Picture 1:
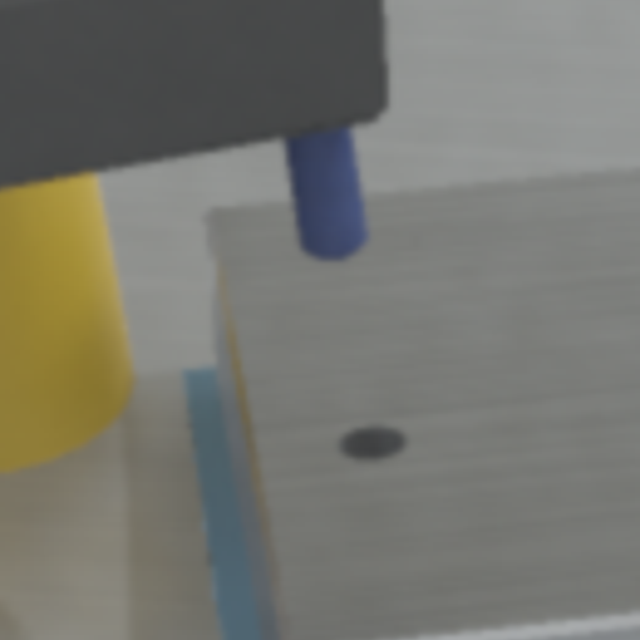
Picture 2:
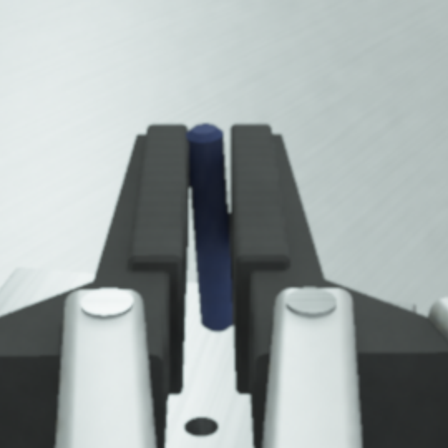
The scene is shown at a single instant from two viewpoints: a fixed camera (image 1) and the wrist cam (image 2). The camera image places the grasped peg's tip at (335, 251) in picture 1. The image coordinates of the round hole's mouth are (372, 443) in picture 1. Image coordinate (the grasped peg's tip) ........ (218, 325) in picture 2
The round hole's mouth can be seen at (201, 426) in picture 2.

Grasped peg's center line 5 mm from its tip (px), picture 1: (325, 185)
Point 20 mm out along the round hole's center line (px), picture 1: (357, 191)
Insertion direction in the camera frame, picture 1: [0.00, 0.90, 0.43]
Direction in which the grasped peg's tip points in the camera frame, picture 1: [0.09, 0.91, 0.40]
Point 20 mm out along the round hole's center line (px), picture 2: (200, 295)
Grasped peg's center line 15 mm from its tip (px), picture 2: (211, 225)
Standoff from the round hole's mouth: 17 mm
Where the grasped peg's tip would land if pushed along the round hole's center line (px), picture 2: (218, 437)
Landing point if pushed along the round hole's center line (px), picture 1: (348, 465)
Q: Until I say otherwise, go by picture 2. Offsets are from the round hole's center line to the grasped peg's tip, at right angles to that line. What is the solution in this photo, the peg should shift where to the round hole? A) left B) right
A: A
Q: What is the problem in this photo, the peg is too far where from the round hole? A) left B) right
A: B
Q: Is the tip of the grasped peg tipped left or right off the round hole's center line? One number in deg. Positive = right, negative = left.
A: 4
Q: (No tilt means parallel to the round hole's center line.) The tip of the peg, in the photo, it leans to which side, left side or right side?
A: right
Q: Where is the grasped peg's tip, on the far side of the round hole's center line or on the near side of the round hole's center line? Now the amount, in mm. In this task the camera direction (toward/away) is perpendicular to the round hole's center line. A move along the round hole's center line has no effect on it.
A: 3 mm to the near side
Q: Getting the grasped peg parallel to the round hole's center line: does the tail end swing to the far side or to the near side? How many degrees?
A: 4 deg to the far side
